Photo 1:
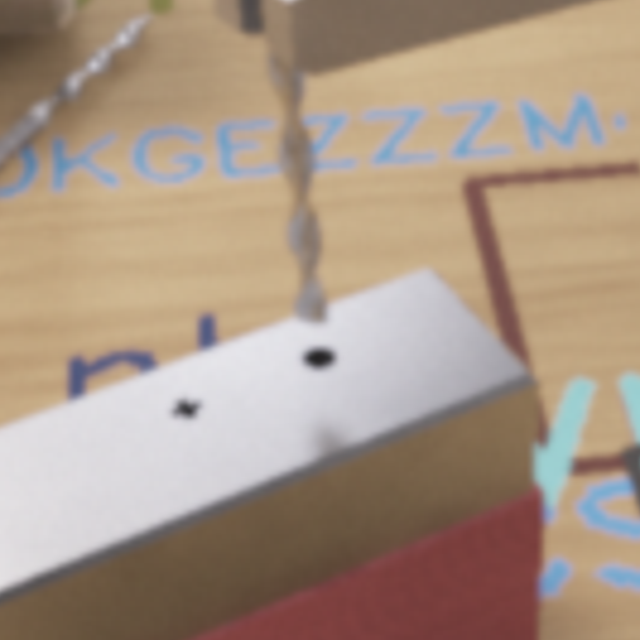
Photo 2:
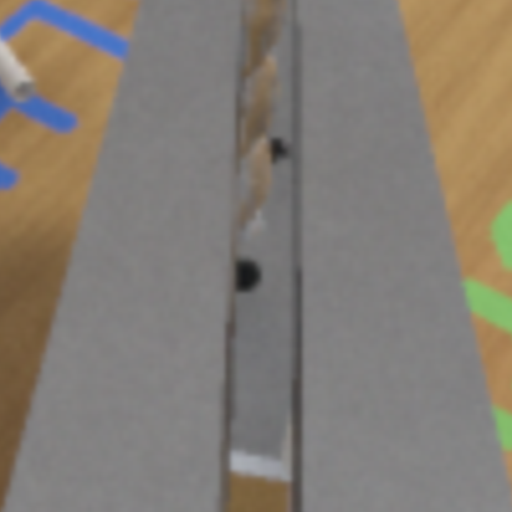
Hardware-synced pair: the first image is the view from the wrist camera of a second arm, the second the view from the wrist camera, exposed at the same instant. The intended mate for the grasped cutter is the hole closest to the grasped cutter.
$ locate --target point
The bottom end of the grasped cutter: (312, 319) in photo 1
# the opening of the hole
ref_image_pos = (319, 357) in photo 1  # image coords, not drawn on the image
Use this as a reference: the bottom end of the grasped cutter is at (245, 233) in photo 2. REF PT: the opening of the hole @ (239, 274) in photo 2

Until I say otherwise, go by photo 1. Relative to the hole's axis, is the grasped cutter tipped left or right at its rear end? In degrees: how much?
Left, 1 degree
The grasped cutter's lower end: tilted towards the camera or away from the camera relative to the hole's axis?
Towards
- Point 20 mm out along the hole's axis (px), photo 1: (309, 211)
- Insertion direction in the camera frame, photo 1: [0.00, 0.68, 0.73]
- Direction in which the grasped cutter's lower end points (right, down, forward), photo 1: [0.03, 0.71, 0.71]
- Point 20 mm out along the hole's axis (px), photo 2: (240, 121)
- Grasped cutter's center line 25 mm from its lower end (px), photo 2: (260, 31)
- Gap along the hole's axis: 5 mm
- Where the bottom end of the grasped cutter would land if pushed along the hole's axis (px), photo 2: (245, 272)
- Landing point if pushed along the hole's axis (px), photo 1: (314, 356)
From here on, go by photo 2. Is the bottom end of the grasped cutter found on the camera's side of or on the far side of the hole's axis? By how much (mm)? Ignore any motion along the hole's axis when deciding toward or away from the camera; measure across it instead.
0 mm
